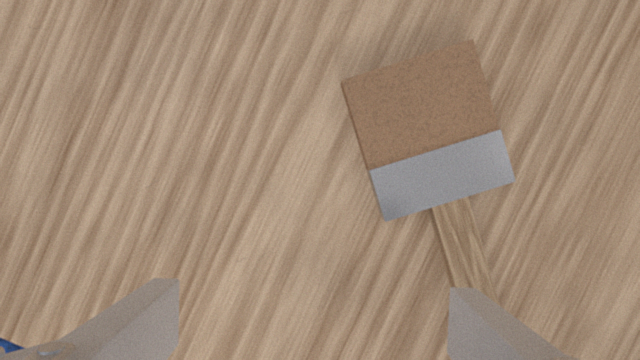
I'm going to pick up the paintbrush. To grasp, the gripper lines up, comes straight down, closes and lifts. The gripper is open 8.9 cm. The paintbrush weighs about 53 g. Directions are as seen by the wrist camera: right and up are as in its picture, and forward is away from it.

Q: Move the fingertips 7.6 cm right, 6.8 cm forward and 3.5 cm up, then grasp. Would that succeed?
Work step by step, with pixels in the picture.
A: Open fingertips: [379, 197] and [559, 202]
Their height above the table: 0.8 cm
Way in: a finger hits the paintbrush at [380, 207].
Answer: No
